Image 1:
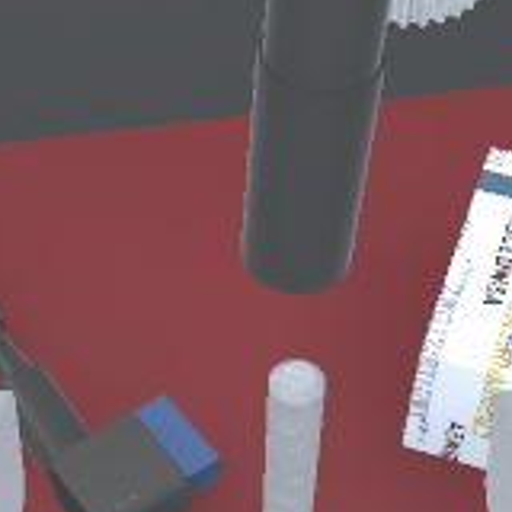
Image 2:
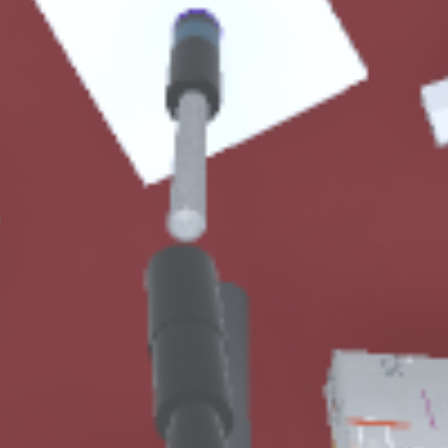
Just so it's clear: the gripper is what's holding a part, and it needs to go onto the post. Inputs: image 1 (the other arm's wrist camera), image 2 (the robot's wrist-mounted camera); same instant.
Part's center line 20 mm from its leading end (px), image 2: (186, 332)
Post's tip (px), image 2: (186, 228)
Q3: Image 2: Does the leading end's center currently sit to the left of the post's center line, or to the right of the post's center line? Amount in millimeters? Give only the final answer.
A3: 1 mm left
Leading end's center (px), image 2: (181, 272)
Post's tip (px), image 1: (297, 375)
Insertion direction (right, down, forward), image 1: [-0.03, 0.55, 0.83]
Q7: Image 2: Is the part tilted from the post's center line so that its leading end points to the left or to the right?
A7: Left
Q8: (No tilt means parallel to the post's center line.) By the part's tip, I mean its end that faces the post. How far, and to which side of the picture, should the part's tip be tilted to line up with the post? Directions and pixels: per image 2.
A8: 4° to the right
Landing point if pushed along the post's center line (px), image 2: (183, 222)
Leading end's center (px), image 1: (295, 255)
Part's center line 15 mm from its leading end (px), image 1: (310, 141)
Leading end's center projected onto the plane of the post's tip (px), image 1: (288, 371)
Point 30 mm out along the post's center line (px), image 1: (311, 186)
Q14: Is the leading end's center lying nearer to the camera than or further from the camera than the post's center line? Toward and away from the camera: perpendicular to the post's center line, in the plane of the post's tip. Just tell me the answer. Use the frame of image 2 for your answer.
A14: Nearer
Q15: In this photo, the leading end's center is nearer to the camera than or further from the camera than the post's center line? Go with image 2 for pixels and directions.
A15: Nearer
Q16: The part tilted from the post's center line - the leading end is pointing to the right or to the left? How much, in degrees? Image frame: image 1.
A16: 3° left
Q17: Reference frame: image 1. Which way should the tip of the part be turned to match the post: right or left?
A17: Right
